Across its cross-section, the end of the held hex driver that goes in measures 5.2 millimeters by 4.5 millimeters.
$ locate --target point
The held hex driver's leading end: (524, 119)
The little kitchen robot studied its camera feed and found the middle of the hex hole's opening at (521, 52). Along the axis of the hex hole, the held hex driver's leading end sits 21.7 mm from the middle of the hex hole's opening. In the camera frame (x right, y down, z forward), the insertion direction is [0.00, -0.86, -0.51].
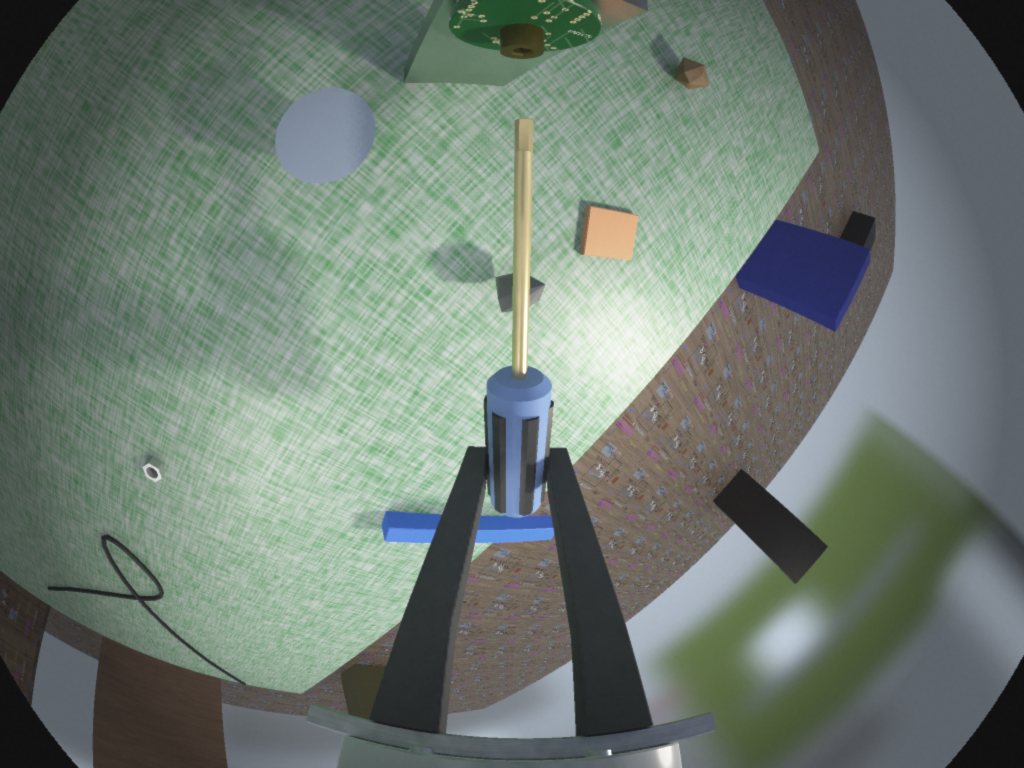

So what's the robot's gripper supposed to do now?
Twist the held hex driver 24 degrees clockwise, as seen from its tail end. Shift the held hex driver 0.7 mm to the left. Then guide it straight in.

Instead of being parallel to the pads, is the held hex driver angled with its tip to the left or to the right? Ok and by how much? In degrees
0 degrees

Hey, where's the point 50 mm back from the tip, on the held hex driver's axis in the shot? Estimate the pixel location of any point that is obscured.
(521, 284)

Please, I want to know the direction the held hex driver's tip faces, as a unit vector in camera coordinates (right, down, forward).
[0.01, -0.86, -0.51]

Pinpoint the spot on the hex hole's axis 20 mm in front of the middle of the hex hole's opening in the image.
(521, 113)

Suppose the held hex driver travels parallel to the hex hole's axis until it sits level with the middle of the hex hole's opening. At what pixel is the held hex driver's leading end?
(524, 52)

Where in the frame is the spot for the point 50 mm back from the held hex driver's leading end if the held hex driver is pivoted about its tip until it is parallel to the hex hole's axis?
(522, 284)

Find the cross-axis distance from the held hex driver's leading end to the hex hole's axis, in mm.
0.8 mm
